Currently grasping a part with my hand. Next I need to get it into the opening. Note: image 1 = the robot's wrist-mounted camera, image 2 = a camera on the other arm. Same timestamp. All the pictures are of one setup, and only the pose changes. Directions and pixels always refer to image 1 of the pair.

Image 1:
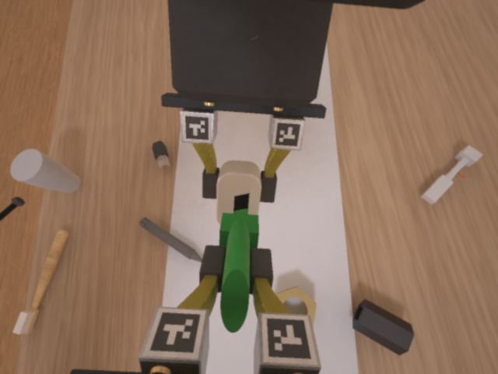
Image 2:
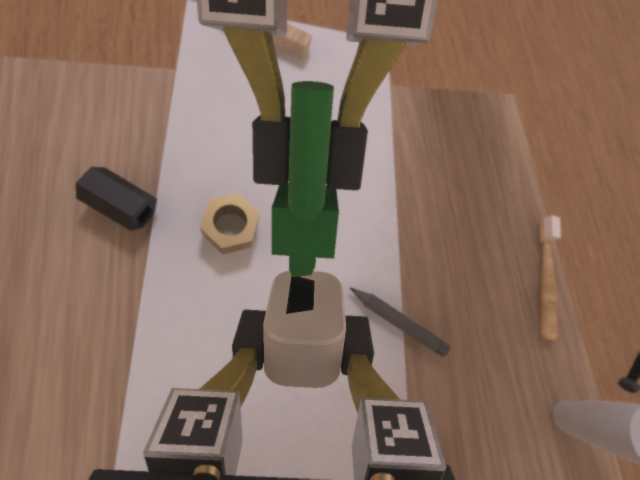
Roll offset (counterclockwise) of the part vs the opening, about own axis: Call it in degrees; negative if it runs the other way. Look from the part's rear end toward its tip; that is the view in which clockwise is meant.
0
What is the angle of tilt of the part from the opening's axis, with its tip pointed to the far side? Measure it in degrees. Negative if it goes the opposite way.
0

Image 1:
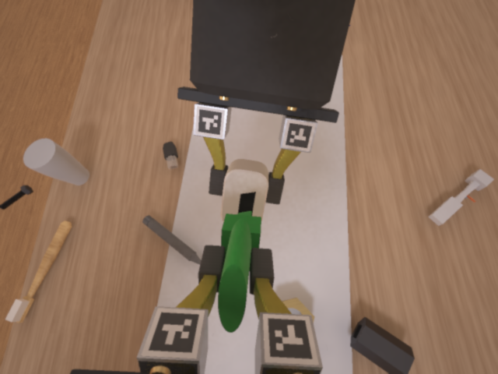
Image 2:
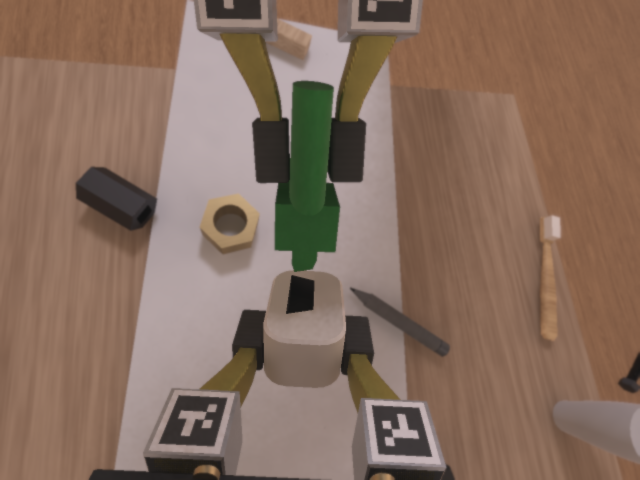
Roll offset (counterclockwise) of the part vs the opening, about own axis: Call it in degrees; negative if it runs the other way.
4
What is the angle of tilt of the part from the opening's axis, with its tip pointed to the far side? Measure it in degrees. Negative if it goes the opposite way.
0
